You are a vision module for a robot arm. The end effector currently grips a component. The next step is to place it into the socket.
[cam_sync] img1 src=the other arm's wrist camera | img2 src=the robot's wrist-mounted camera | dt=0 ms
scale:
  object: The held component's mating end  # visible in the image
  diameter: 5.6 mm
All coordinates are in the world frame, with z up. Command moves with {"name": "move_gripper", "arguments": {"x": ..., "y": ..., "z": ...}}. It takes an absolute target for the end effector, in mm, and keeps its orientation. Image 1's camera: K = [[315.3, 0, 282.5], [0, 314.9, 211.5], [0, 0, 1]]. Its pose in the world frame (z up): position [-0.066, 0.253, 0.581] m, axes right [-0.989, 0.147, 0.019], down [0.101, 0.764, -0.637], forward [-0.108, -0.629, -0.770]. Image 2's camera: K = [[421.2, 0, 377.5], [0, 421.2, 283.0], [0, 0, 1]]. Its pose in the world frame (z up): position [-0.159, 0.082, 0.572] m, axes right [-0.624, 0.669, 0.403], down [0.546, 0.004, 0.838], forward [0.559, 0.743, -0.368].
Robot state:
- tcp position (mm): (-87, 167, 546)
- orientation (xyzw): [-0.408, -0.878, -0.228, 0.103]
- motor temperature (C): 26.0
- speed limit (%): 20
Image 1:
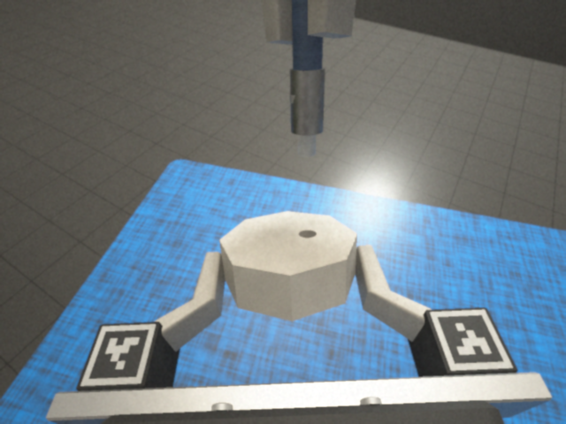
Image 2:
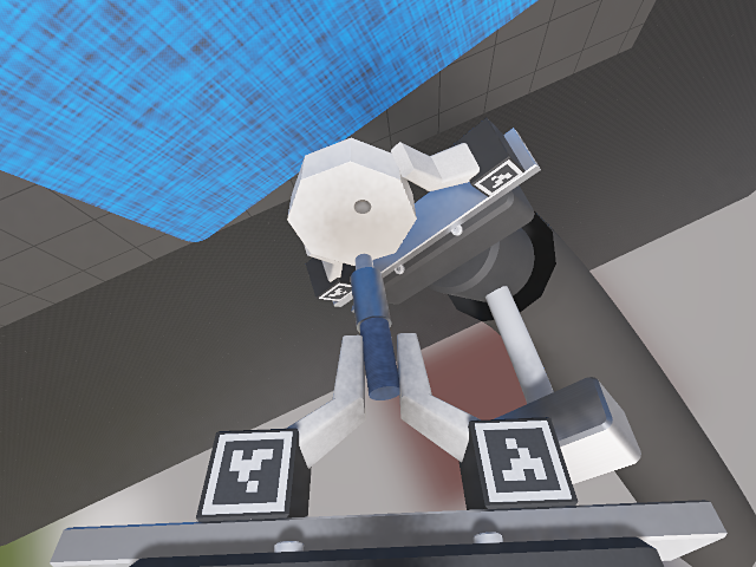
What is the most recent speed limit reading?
20%

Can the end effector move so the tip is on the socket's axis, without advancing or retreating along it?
{"name": "move_gripper", "arguments": {"x": -87, "y": 167, "z": 546}}

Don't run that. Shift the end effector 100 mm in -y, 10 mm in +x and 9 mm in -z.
{"name": "move_gripper", "arguments": {"x": -77, "y": 67, "z": 537}}
